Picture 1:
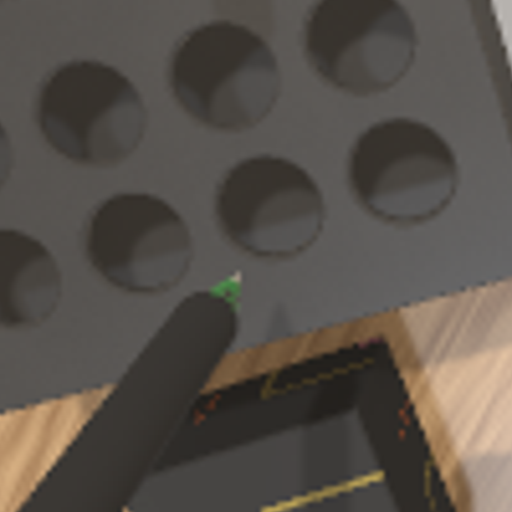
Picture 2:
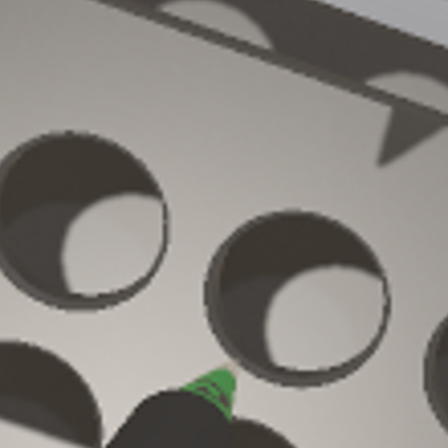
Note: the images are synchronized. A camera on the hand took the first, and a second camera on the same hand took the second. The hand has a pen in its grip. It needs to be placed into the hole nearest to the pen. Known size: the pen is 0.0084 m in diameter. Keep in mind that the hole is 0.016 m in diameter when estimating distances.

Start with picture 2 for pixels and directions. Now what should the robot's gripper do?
It's lined up and straight, so push it straight in.
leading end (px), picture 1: (238, 276)
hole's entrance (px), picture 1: (268, 209)
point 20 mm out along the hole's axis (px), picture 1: (236, 251)
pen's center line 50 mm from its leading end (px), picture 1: (125, 435)
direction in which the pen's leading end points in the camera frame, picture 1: [0.00, -0.23, 0.97]
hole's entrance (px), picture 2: (297, 299)
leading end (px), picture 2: (233, 364)
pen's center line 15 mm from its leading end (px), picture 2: (187, 429)
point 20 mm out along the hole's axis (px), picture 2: (246, 372)
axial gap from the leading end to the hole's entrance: 25 mm
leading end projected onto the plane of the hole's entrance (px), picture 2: (297, 274)
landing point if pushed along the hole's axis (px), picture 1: (277, 222)
